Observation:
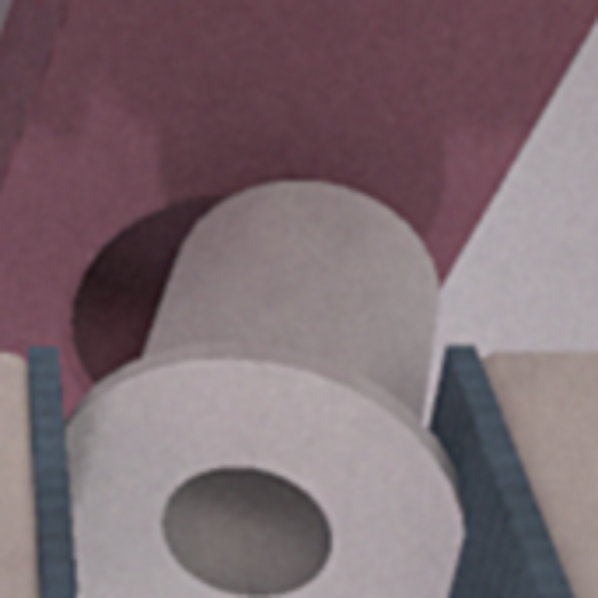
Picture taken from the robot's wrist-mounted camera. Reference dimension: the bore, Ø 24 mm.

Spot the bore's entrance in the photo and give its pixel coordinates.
[204, 324]
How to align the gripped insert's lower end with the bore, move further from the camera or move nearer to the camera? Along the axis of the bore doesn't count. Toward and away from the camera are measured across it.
further
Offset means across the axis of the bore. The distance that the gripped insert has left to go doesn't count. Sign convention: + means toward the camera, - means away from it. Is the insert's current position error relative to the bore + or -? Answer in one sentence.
The error is +.
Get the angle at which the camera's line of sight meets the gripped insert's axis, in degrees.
34
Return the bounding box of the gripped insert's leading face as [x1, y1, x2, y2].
[173, 182, 438, 405]
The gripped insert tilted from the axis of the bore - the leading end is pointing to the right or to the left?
right
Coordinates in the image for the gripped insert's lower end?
[303, 299]
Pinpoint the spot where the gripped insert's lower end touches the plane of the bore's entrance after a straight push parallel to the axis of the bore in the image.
[294, 265]
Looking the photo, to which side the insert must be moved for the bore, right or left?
Left
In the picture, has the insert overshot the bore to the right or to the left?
It has overshot to the right.
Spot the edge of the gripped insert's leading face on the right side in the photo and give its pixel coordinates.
[438, 283]
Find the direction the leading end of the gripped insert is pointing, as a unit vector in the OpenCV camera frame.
[0.26, -0.64, 0.73]
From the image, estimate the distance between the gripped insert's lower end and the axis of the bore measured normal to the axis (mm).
9.5
